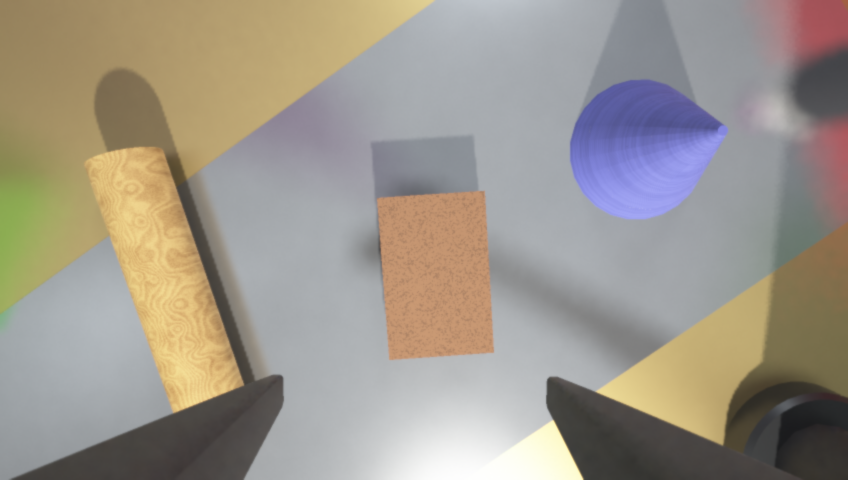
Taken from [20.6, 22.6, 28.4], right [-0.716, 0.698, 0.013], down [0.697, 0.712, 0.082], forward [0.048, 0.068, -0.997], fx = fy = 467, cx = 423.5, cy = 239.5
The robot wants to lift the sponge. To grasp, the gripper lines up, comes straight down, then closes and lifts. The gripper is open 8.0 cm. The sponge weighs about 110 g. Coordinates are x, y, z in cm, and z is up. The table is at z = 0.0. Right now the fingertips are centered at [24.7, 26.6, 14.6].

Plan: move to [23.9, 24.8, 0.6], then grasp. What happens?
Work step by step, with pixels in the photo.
Open fingertips: [338, 265] and [472, 266]
Their height above the table: 0.6 cm
Way in: a finger hits the sponge at [479, 279].
Answer: A finger hits the sponge on the way in.

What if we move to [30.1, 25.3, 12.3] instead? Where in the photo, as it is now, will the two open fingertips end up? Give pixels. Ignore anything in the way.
[168, 440] and [393, 441]

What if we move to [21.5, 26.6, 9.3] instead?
[374, 285] and [567, 287]

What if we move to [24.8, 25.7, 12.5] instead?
[279, 349] and [509, 351]
